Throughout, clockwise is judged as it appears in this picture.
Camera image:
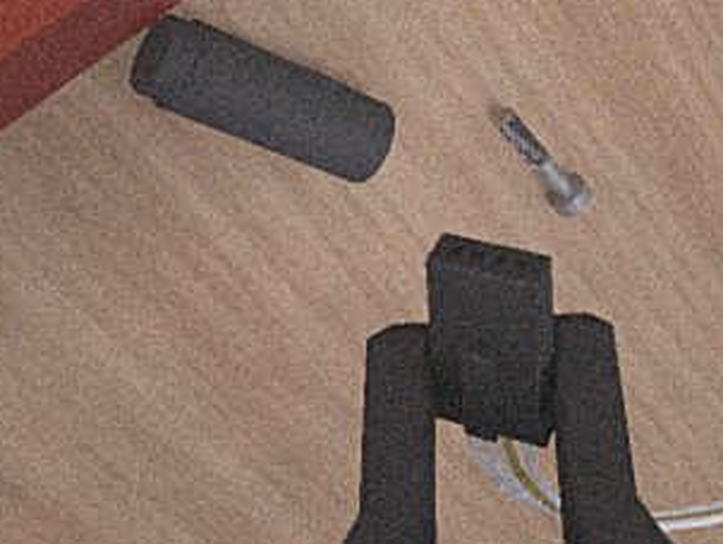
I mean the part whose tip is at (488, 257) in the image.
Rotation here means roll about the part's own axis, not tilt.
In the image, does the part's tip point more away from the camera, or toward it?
toward
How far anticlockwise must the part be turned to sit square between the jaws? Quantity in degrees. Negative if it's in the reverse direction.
23
